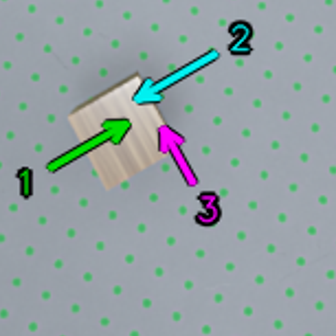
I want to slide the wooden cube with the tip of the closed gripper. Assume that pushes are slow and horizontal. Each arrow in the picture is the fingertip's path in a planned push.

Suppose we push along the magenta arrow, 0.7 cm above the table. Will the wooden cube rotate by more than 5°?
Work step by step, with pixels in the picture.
The push goes from (192, 182) to (163, 129).
In the picture, it goes mostly up.
The center of mass is at (123, 126).
The push's line passes right of the center of mass.
Pushing up, right of the center of mass, turns it counterclockwise.
Answer: Yes.
